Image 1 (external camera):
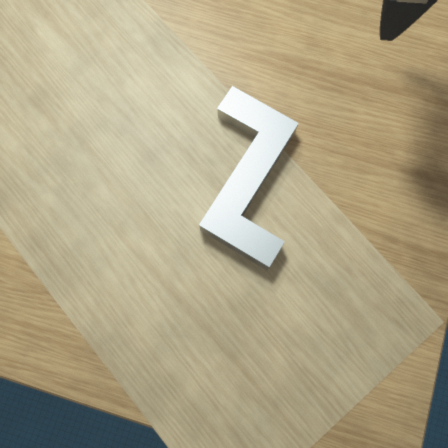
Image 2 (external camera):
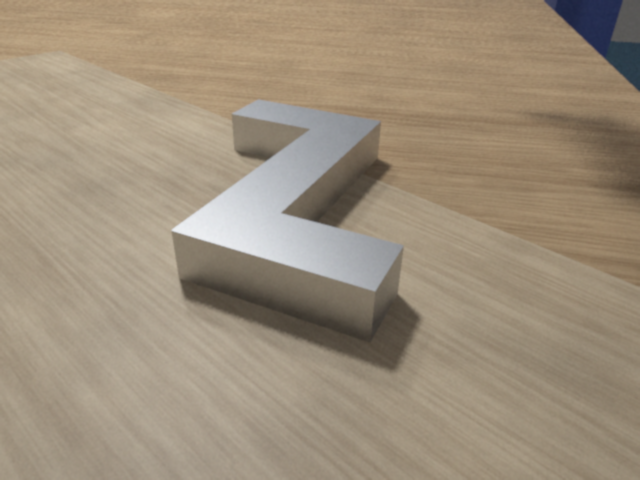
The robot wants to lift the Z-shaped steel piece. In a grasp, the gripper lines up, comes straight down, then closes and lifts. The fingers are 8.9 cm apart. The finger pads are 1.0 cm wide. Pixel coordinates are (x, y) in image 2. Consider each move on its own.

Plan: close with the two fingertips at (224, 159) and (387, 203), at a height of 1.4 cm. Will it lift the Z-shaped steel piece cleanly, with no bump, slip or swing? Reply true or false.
true

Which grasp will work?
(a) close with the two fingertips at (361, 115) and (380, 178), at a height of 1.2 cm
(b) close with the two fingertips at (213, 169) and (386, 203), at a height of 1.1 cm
(b)

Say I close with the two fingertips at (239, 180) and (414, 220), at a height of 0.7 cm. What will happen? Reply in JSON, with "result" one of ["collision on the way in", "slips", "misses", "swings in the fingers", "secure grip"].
{"result": "secure grip"}
